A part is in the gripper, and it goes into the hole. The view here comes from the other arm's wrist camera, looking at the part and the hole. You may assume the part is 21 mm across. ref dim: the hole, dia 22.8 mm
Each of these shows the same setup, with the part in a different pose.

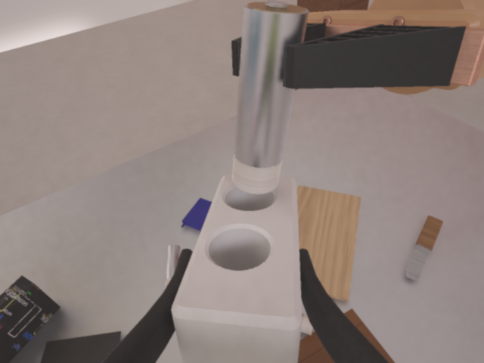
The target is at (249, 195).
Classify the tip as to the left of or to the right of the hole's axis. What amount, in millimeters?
2.6 mm right
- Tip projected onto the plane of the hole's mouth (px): (255, 192)
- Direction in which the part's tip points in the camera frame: [-0.07, 0.80, 0.59]

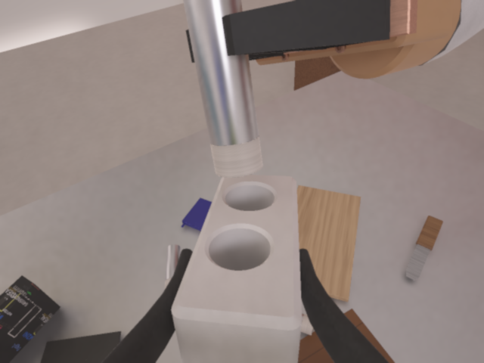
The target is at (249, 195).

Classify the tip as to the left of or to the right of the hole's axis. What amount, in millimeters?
4.4 mm left
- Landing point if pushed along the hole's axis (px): (240, 195)
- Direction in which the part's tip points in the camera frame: [0.15, 0.93, 0.34]

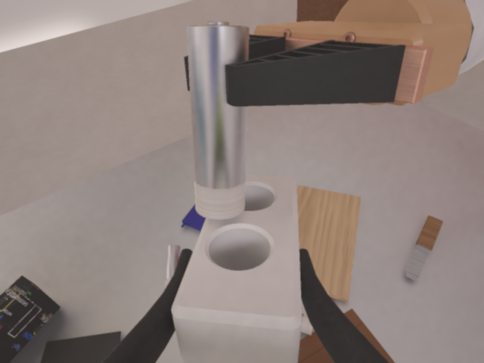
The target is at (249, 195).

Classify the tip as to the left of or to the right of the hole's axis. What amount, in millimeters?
13.3 mm left
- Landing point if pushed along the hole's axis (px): (220, 209)
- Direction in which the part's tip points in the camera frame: [-0.01, 0.91, 0.41]

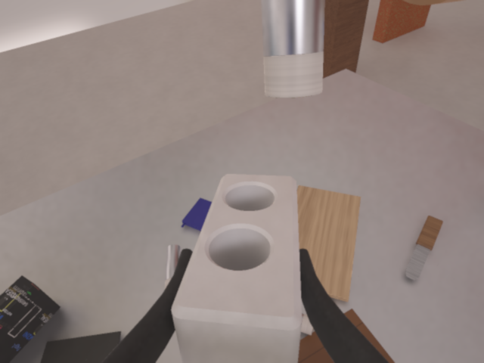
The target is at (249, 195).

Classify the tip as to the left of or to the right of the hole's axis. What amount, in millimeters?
17.2 mm right
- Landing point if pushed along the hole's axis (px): (287, 199)
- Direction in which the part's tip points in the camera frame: [0.07, 0.92, 0.38]

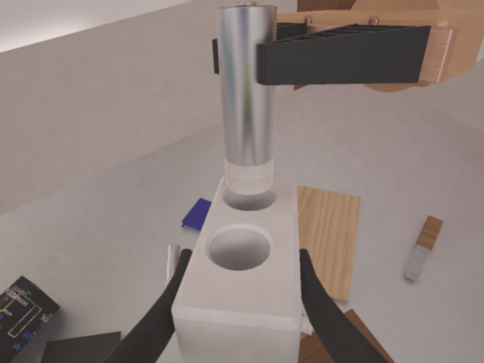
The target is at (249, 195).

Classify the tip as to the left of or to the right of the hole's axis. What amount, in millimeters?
0.0 mm
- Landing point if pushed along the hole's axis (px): (249, 195)
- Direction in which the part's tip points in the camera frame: [0.03, 0.87, 0.48]

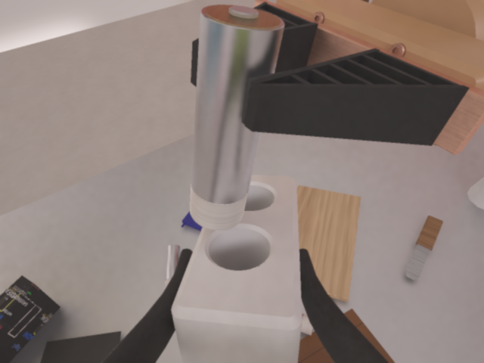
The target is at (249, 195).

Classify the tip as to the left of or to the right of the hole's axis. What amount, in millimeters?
14.2 mm left
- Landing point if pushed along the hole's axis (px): (217, 224)
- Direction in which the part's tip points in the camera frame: [-0.14, 0.75, 0.64]

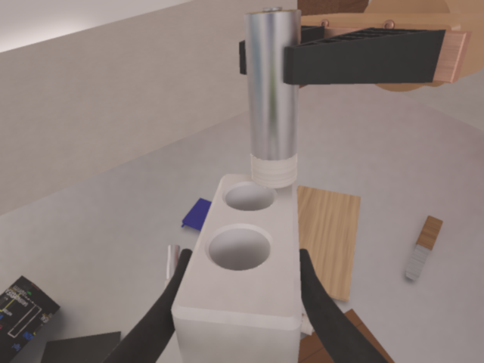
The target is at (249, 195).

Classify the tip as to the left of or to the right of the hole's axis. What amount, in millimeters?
11.3 mm right
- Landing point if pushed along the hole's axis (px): (273, 185)
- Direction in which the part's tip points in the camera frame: [0.06, 0.88, 0.48]
